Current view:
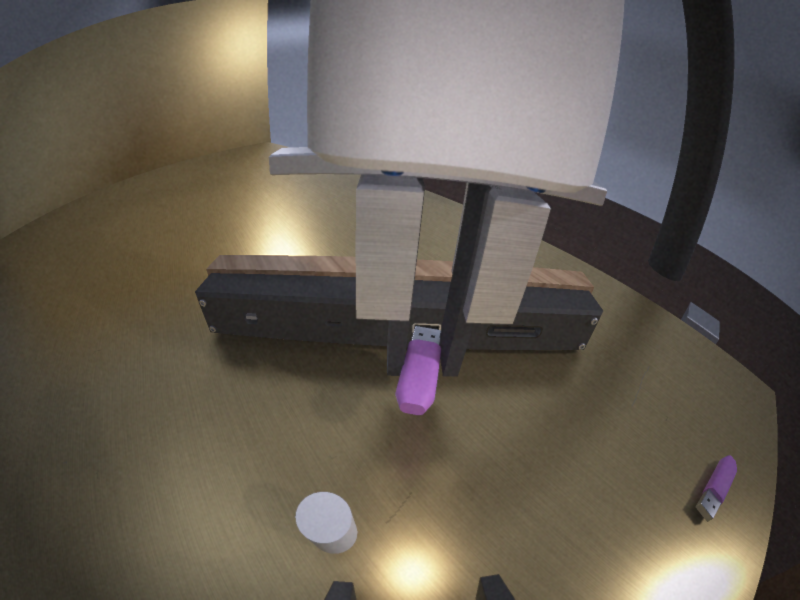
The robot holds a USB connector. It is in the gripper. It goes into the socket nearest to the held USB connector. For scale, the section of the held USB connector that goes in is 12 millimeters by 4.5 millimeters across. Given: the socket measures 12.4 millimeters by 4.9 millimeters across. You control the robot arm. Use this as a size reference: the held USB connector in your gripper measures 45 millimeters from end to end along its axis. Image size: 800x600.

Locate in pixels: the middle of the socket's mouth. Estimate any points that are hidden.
[426, 328]

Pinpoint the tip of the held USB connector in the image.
[427, 331]

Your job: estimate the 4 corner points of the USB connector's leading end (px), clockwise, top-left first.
[415, 325], [441, 330], [440, 337], [414, 333]

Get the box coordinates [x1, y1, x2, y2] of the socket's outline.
[413, 324, 439, 332]

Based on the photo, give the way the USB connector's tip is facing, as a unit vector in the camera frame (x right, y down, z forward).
[0.19, -0.51, 0.84]

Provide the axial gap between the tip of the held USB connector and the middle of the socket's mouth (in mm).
10.9 mm

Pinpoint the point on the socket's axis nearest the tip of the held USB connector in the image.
[427, 344]

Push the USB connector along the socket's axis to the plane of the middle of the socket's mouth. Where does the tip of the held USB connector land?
[426, 316]

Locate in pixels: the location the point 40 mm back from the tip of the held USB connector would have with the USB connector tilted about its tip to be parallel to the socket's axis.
[431, 404]

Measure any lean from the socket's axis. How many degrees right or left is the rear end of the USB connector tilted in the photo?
9° left.

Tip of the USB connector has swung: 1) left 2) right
2

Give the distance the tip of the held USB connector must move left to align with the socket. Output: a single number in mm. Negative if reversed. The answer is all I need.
0.4

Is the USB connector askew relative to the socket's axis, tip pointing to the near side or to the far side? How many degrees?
Far side, 6°

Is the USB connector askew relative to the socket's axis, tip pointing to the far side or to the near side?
Far side

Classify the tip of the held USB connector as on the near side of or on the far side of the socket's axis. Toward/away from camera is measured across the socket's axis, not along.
Near side

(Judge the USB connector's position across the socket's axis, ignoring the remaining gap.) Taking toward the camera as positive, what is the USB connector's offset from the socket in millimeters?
7.6 mm

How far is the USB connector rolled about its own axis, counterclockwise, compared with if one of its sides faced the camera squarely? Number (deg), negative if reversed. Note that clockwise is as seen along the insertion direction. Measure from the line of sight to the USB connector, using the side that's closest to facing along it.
1
